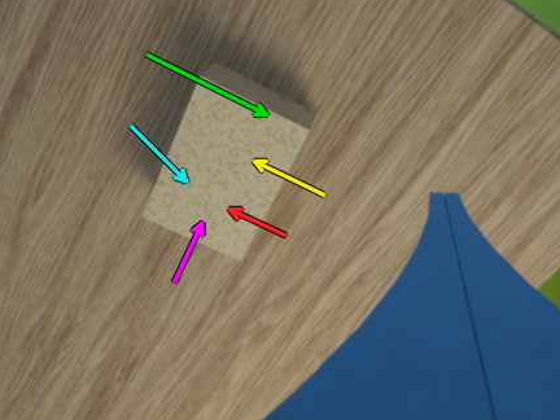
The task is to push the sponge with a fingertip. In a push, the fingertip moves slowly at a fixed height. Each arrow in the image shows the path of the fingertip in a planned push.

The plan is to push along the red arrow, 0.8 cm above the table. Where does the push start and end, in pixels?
From (285, 235) to (230, 209)

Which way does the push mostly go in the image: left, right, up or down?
left

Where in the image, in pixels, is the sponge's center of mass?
(228, 165)

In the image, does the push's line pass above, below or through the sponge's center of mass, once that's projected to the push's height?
Below it

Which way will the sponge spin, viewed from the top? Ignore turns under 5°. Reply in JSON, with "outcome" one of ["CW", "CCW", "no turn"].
{"outcome": "CW"}
